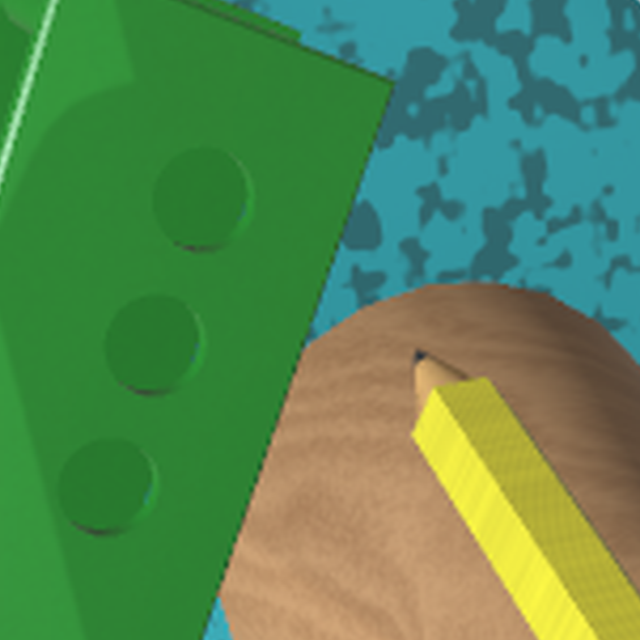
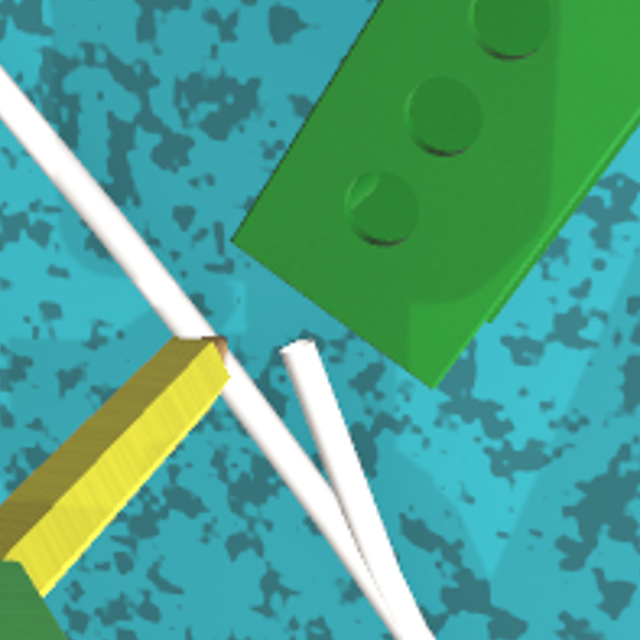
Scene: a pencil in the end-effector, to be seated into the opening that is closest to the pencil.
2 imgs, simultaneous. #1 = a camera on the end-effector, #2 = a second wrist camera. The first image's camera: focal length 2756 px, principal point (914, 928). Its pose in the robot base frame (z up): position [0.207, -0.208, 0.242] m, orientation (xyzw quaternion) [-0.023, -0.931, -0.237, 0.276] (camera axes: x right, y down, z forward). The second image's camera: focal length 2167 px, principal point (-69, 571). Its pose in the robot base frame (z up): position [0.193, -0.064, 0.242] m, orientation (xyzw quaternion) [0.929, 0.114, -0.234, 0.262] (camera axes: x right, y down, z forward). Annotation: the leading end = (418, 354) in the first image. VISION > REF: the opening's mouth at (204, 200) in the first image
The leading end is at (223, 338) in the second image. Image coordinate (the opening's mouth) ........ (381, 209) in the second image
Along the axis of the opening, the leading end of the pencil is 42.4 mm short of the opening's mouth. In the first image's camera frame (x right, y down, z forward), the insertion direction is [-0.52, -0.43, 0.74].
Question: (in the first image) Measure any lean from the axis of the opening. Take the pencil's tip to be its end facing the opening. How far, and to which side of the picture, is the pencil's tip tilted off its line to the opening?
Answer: 8° to the right

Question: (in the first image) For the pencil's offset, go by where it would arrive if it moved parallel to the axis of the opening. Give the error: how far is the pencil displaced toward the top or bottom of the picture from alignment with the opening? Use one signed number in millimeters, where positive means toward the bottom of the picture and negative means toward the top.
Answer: +0.9 mm

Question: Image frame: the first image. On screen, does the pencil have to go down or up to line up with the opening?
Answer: Up

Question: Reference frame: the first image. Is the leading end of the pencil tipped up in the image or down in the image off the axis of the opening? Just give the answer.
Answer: Up

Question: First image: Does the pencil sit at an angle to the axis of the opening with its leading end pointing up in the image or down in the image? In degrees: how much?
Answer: 7 deg up
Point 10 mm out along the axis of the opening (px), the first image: (247, 230)
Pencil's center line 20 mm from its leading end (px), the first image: (502, 482)
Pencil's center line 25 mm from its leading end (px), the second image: (148, 418)
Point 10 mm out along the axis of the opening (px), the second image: (348, 238)
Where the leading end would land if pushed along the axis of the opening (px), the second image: (376, 200)
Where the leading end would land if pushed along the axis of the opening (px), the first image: (213, 210)

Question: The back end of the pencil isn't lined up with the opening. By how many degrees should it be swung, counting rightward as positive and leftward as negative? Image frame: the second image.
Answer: -8°

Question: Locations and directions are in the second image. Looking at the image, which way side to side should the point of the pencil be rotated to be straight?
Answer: Right
